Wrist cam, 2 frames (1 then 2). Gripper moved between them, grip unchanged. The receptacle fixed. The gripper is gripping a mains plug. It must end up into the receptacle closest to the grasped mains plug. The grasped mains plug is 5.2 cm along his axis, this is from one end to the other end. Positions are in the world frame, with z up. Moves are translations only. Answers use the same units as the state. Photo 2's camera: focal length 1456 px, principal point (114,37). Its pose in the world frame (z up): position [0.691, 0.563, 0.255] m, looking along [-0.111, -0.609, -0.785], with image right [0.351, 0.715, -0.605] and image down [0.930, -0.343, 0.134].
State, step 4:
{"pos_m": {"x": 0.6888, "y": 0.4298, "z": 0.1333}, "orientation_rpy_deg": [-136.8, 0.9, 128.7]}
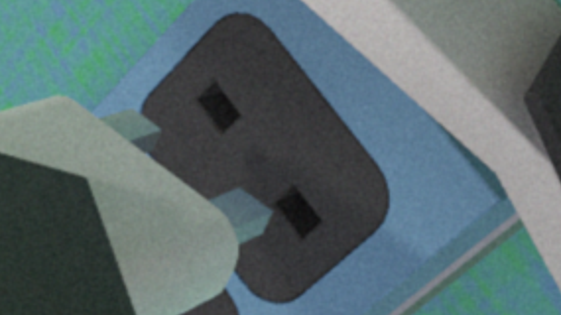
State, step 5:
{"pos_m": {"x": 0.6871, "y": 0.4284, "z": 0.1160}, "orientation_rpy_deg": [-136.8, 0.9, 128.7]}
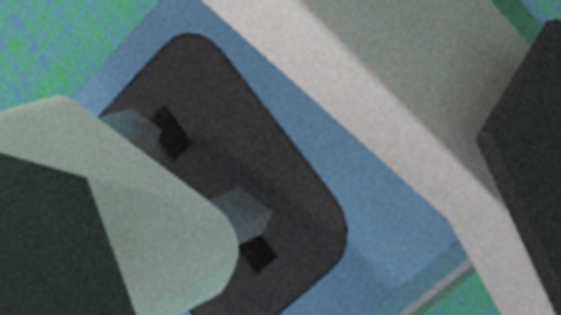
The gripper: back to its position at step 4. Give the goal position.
{"x": 0.6888, "y": 0.4298, "z": 0.1333}

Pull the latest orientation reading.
[-136.8, 0.9, 128.7]

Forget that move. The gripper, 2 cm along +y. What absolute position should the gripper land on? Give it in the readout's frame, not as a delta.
{"x": 0.6871, "y": 0.4484, "z": 0.1160}
